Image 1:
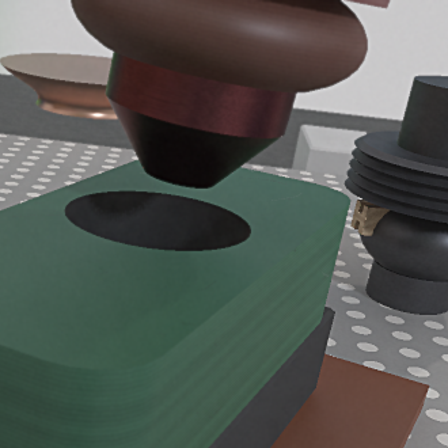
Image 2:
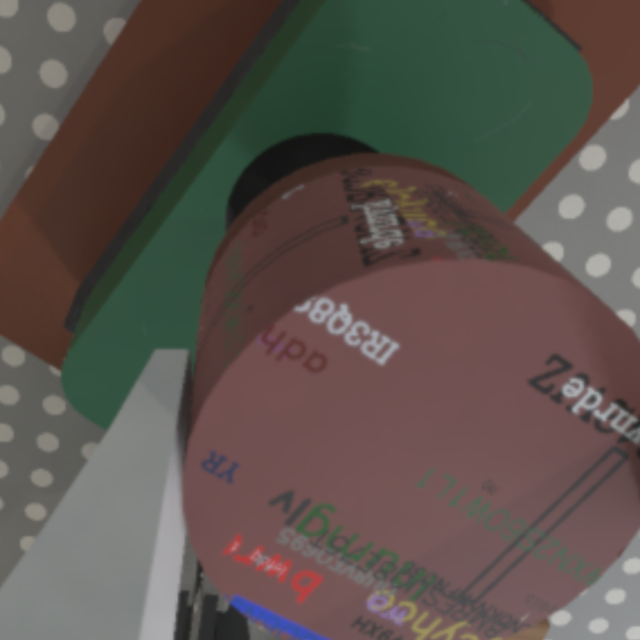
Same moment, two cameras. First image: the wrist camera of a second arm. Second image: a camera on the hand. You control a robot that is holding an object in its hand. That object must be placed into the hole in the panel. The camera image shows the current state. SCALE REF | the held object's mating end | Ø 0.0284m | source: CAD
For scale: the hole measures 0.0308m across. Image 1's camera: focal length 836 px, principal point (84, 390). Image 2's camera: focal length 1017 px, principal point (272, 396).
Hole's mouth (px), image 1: (157, 218)
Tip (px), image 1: (179, 176)
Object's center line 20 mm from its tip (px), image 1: (211, 45)
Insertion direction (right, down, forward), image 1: [-0.09, 0.87, 0.49]
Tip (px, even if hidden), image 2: (336, 243)
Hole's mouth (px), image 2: (319, 226)
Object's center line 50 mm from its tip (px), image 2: (401, 414)
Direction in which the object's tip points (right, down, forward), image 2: [-0.10, -0.52, 0.85]
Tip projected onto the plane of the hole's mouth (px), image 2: (334, 226)
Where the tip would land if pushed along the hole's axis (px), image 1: (173, 219)

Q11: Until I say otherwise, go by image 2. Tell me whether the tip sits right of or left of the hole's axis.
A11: Right

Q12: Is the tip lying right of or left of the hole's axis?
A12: Right

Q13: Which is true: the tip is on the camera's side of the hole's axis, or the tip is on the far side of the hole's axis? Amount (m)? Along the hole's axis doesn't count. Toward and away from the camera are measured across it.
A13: Far side, 0.0004 m

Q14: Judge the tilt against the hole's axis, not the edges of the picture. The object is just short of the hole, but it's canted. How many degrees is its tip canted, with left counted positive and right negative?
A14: +6°

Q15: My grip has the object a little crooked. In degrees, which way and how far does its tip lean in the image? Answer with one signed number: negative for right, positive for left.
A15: 6°

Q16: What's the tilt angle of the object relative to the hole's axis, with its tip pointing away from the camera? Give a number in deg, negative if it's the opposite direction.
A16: -1

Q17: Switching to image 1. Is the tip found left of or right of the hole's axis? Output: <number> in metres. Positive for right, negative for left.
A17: 0.0025
